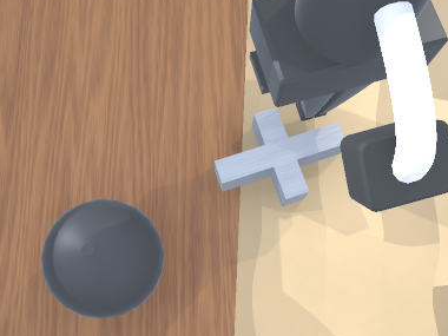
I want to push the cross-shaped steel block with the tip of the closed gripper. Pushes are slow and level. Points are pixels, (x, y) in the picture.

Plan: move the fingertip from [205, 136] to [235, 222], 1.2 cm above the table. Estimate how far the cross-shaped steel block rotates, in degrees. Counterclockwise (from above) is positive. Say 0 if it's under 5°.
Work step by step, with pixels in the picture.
In the picture, it goes mostly down.
The center of mass is at [279, 157].
The push's line passes left of the center of mass.
Pushing down, left of the center of mass, turns it counterclockwise.
Answer: 47
